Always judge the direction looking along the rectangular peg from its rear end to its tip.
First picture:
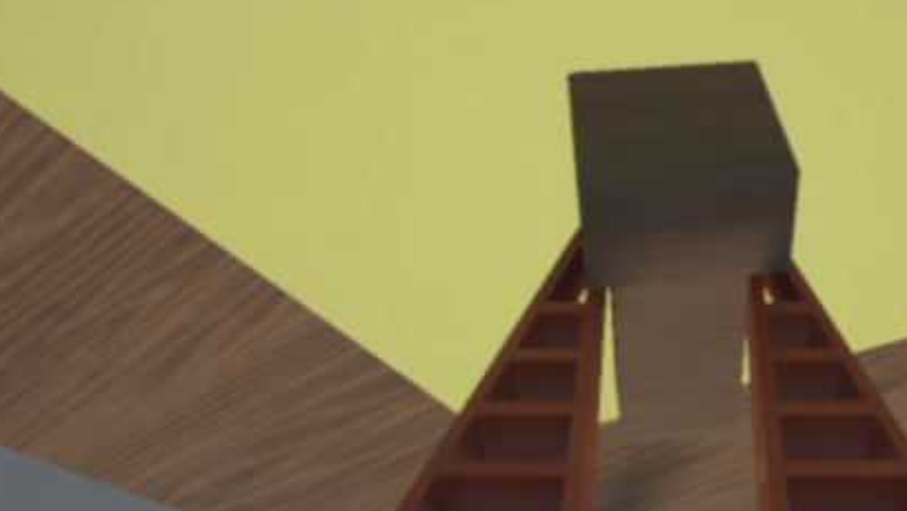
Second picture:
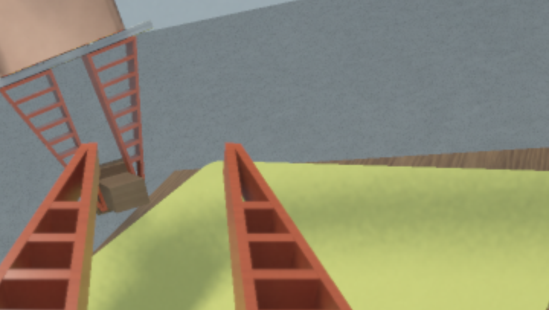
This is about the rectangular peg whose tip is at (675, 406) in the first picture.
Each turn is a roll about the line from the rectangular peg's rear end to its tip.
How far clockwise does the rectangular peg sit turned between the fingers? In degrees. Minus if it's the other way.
-8
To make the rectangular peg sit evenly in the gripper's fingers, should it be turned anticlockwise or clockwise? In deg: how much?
8° clockwise
